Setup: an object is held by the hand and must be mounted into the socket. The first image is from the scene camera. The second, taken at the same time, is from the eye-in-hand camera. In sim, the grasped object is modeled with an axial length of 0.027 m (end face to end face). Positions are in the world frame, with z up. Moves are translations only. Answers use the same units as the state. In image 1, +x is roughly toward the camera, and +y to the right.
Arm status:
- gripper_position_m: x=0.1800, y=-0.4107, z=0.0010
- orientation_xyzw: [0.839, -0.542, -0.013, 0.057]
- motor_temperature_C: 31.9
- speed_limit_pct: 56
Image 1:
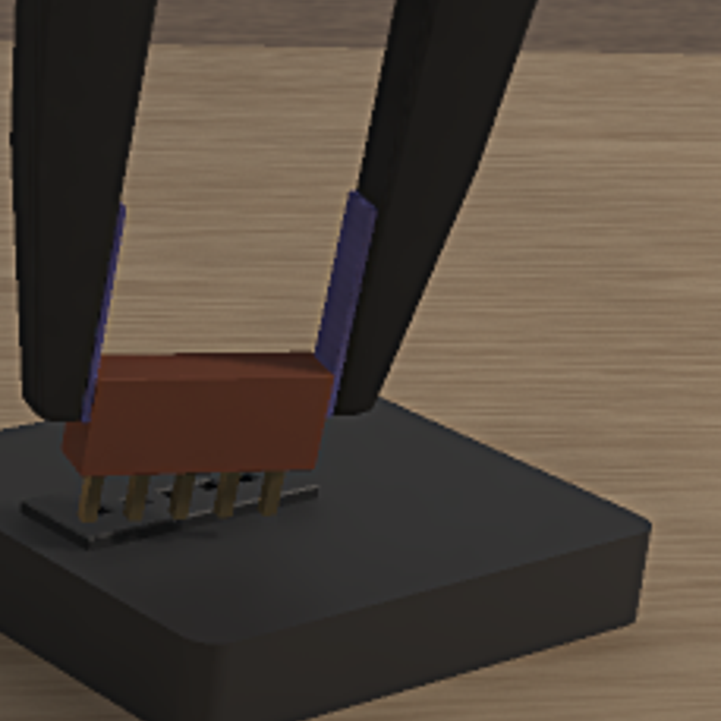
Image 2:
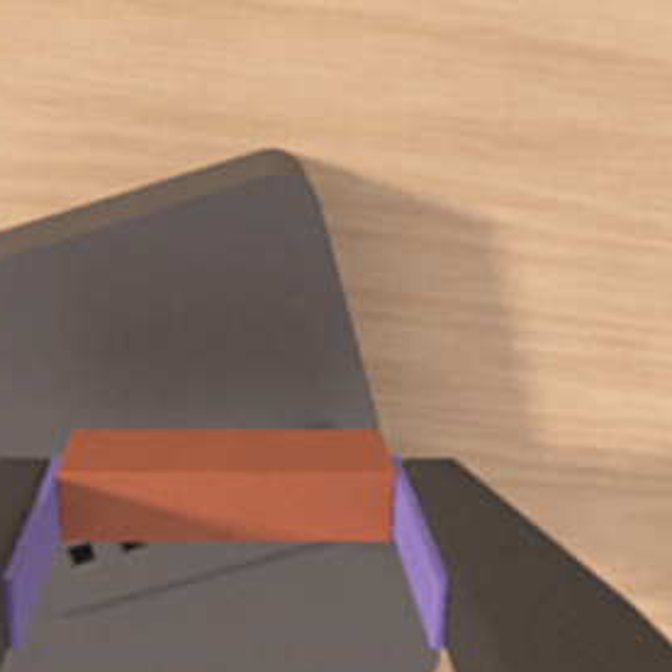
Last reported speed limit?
56%
